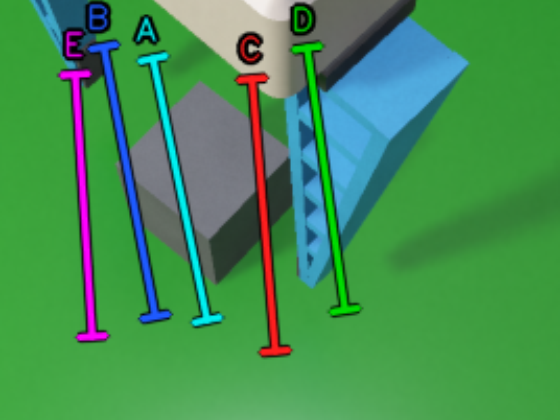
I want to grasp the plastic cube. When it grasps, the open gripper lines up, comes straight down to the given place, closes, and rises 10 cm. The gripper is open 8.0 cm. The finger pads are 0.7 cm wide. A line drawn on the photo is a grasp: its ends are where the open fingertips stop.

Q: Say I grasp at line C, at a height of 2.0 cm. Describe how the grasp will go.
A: It slips out as the fingers close.
